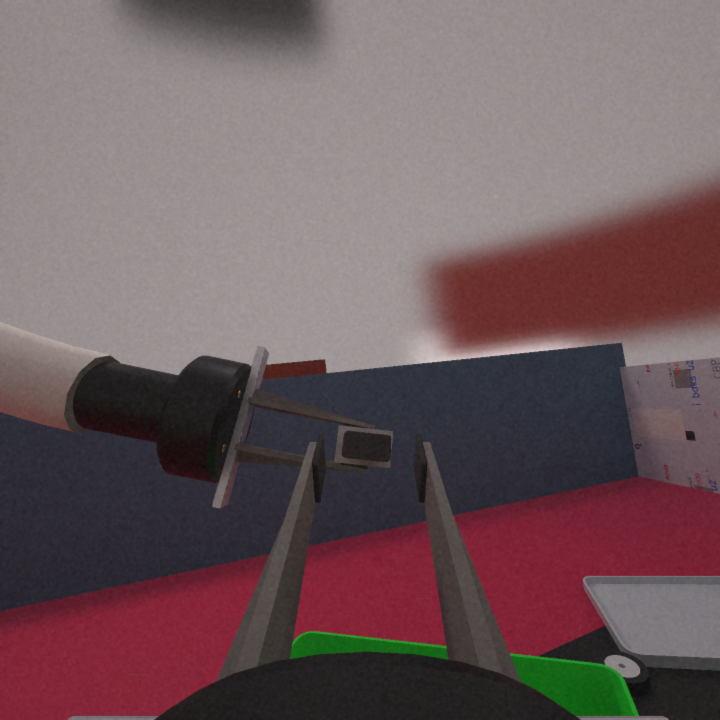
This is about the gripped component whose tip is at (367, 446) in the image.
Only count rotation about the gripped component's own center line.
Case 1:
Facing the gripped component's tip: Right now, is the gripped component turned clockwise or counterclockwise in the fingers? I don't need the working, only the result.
Counterclockwise

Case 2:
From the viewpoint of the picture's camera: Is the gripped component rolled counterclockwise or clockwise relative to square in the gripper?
Counterclockwise

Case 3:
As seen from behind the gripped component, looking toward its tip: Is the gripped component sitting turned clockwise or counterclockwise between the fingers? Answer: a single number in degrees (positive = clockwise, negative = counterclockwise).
5

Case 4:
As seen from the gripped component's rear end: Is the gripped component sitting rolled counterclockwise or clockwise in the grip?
Clockwise
